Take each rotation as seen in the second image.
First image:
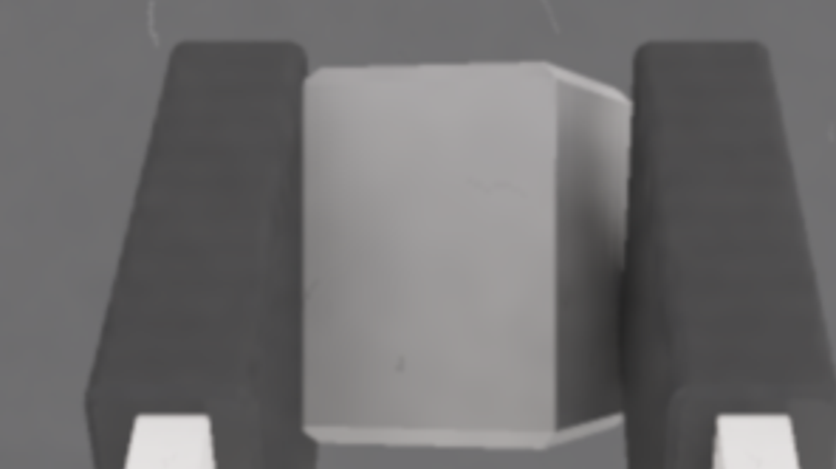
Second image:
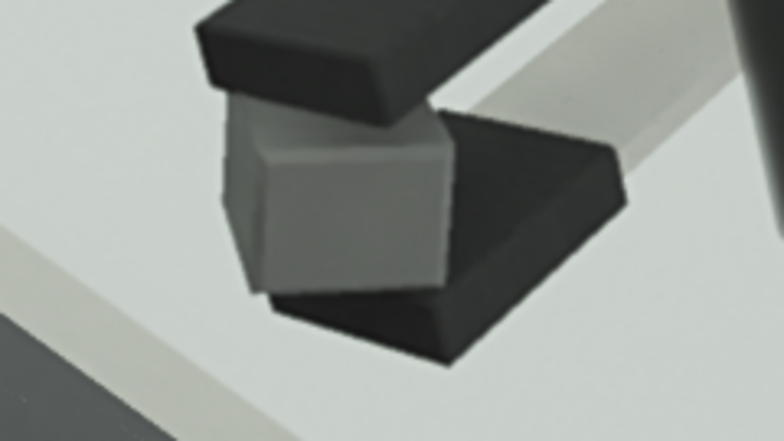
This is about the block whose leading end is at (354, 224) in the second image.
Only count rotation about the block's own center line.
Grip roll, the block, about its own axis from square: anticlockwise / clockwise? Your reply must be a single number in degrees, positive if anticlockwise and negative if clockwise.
-17
